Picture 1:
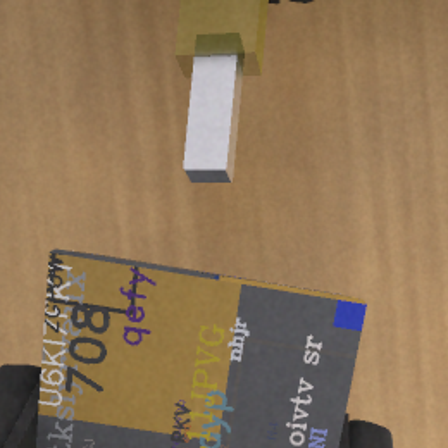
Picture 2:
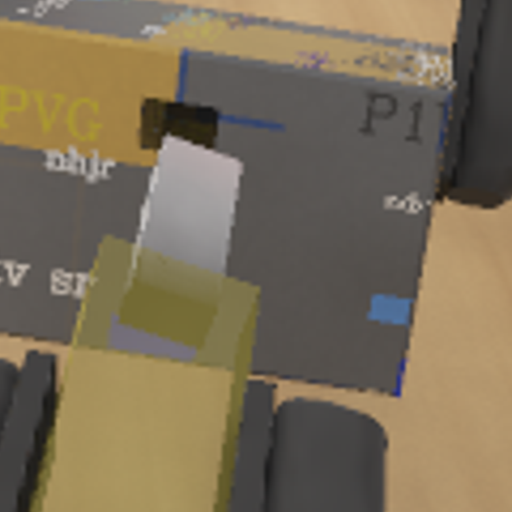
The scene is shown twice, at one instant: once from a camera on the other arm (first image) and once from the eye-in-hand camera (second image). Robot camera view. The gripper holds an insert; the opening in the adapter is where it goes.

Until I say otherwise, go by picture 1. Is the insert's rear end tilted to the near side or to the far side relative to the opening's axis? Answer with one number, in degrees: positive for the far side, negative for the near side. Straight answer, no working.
+20
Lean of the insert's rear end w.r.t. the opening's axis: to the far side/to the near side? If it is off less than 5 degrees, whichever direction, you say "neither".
far side
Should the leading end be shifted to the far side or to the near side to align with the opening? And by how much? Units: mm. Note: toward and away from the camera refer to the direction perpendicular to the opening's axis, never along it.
1 mm to the near side
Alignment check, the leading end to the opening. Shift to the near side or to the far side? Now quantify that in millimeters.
1 mm to the near side
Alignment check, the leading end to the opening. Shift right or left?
right
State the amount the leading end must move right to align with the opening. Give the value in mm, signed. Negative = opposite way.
+3
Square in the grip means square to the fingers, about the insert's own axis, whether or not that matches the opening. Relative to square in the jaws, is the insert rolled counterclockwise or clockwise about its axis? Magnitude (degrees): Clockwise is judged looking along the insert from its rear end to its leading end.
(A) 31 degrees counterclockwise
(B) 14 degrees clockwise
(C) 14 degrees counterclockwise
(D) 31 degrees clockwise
B
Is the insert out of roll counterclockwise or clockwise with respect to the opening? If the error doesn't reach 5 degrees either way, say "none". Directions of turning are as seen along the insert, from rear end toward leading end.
clockwise
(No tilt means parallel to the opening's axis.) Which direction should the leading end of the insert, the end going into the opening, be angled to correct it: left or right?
left
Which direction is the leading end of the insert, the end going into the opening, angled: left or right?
right
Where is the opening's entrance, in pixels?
(218, 275)
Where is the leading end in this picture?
(208, 176)
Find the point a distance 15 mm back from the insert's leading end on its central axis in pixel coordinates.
(218, 64)
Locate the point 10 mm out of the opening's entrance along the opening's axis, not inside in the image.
(229, 194)
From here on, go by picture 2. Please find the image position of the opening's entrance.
(178, 128)
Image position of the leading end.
(196, 167)
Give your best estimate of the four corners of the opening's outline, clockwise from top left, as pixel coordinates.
(142, 96), (219, 108), (213, 159), (137, 147)
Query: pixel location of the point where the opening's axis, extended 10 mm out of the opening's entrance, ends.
(159, 151)
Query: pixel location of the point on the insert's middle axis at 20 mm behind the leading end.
(163, 336)
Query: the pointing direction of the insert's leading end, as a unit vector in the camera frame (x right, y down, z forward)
[0.06, -0.71, 0.70]
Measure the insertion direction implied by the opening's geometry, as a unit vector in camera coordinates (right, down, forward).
[0.07, -0.42, 0.90]
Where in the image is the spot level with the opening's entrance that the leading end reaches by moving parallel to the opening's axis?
(216, 139)
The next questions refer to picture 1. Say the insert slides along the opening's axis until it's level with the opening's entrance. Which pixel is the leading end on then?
(195, 271)
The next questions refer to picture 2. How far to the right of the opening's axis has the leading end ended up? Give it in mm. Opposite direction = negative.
+3
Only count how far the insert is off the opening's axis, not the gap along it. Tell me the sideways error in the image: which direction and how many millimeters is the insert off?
Right, 3 mm
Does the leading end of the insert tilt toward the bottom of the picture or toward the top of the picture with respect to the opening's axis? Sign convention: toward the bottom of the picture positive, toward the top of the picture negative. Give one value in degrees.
-20
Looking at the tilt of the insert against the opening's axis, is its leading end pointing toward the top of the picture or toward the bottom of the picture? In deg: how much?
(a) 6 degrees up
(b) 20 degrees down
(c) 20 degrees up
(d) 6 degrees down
c
